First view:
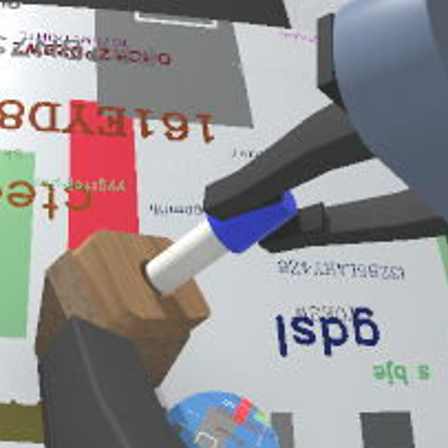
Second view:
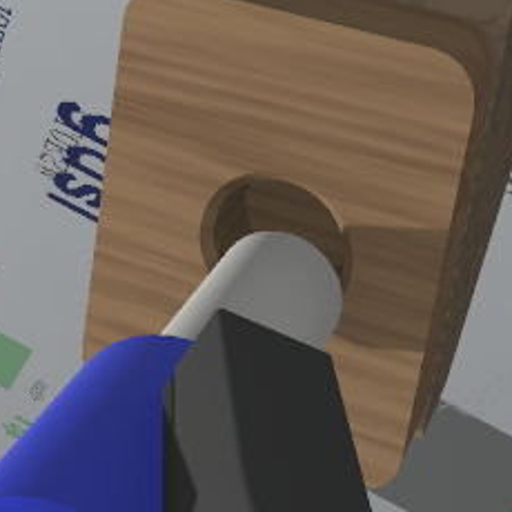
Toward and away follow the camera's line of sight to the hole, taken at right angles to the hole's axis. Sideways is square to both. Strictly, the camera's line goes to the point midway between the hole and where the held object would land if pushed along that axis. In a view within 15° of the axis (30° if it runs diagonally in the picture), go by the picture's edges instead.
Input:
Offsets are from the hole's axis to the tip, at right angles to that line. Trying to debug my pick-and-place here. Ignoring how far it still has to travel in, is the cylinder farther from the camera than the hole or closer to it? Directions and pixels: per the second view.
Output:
Farther

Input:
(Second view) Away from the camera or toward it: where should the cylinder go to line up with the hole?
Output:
Toward it

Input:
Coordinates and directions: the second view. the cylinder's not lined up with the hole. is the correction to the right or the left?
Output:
to the left

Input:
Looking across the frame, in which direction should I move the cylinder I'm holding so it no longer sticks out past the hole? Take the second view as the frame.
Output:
To the left.

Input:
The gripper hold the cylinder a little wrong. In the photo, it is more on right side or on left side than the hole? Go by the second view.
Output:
Right side

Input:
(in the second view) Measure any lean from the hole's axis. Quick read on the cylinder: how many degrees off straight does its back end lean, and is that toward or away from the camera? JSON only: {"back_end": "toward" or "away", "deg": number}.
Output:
{"back_end": "toward", "deg": 3}

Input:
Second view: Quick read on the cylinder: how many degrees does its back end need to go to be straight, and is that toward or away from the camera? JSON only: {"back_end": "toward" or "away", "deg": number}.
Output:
{"back_end": "away", "deg": 3}

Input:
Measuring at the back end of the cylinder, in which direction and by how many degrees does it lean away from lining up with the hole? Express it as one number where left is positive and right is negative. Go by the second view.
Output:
-2°

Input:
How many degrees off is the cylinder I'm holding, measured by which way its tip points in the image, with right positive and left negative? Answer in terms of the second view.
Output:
-2°

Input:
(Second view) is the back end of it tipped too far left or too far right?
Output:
right
